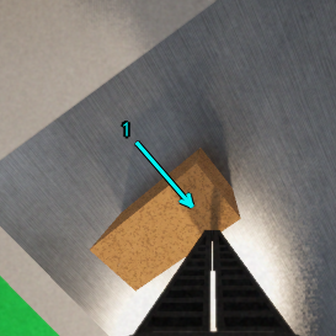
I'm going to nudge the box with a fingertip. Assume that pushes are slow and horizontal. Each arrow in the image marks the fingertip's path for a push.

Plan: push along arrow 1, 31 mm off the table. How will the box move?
It slides, and turns clockwise by about 35° (seen from above).
